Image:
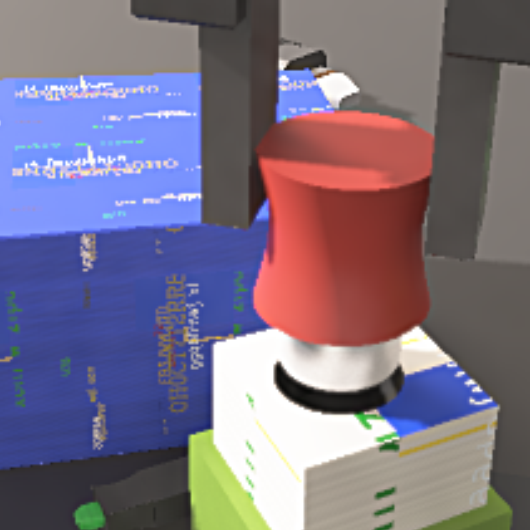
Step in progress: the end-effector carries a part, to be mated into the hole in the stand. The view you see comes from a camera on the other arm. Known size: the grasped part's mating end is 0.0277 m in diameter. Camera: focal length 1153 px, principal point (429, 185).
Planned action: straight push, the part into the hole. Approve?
Yes. It's lined up and straight, so guide it straight in.
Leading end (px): (339, 356)
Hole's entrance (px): (338, 374)
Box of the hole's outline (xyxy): [272, 337, 404, 415]
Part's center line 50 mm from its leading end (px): (349, 156)
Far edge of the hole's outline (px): (340, 337)
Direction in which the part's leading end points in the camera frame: [-0.08, 0.90, 0.44]
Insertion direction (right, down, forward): [-0.08, 0.90, 0.44]
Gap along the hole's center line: 4.9 mm
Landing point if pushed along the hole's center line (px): (338, 374)
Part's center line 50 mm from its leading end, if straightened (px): (349, 156)
